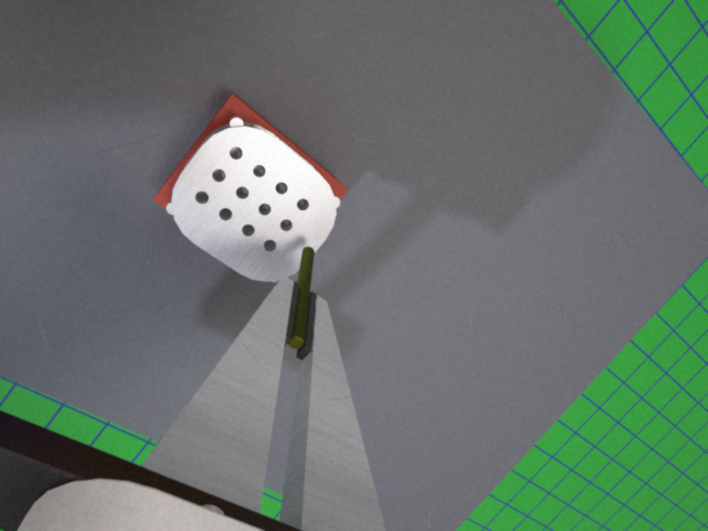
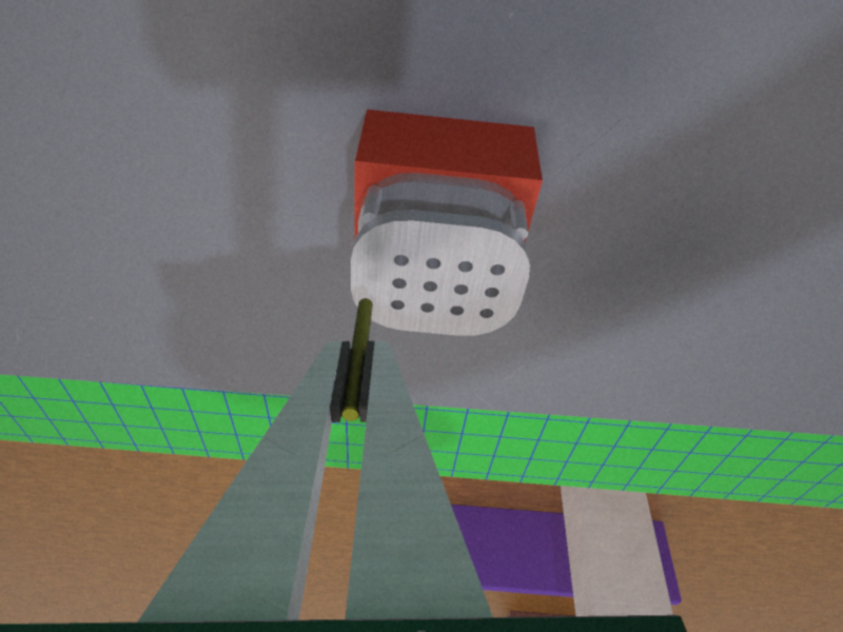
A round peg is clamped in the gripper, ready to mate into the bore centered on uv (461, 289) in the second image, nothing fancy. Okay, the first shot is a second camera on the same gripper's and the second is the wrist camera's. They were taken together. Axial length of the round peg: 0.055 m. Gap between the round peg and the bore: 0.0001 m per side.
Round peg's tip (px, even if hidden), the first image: (308, 251)
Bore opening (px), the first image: (242, 192)
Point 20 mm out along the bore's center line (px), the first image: (243, 204)
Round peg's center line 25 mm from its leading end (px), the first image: (303, 287)
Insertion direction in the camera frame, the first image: [-0.22, -0.34, 0.91]
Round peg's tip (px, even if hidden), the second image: (365, 303)
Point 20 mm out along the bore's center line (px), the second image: (460, 332)
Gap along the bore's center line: 12 mm
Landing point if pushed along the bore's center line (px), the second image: (369, 278)
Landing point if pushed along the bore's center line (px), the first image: (304, 241)
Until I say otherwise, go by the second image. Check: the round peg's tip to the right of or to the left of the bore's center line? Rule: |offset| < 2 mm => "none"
Left
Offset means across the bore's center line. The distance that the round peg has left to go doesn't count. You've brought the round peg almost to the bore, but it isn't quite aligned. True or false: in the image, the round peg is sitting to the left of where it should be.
True
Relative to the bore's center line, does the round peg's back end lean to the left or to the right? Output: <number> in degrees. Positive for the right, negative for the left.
2.4
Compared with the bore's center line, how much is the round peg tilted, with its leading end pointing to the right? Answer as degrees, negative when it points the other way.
-2.4
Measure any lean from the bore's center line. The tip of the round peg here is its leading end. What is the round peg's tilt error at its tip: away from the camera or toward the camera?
The tip is off by 16.1° away from the camera.
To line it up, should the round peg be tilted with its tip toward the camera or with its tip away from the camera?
Tilt it 16.1° with its tip toward the camera.
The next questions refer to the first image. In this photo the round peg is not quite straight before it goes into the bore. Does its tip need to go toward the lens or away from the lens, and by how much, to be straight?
Away from the lens, 8.1°
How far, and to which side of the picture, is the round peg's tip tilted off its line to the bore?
14.1° to the right
